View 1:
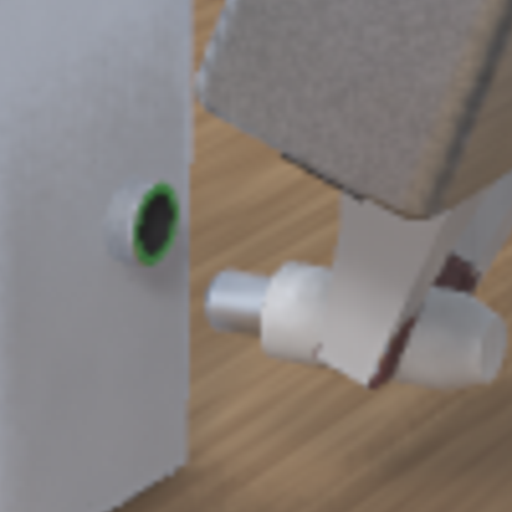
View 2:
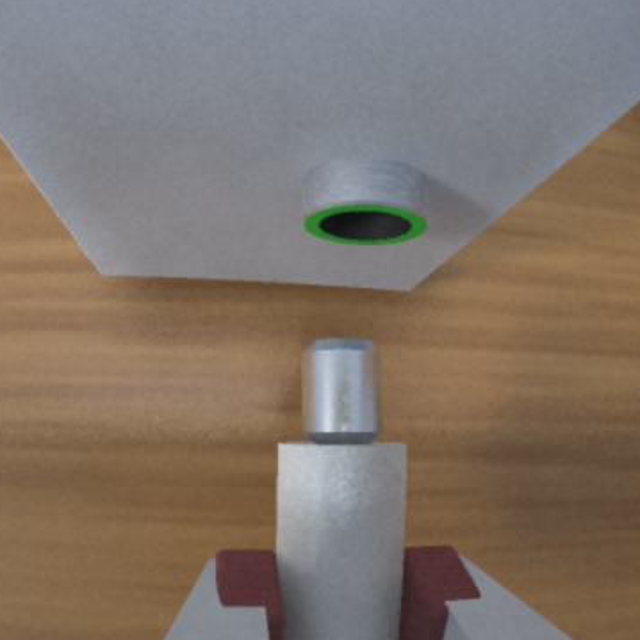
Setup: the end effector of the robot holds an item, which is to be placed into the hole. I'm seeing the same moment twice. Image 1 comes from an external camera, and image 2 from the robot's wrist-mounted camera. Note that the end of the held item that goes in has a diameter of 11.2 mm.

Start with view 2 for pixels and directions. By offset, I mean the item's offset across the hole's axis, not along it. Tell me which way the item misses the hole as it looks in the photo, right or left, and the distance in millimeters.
Left, 2.8 millimeters
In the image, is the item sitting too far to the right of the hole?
No
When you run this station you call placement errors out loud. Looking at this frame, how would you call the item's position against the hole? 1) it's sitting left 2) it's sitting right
1
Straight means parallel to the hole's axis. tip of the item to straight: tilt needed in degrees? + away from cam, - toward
+2.1°
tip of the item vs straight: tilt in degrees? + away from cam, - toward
-2.1°
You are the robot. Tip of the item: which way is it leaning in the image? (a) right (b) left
b
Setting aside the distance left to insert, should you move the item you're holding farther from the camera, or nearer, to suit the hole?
Nearer
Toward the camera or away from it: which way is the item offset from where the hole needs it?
Away
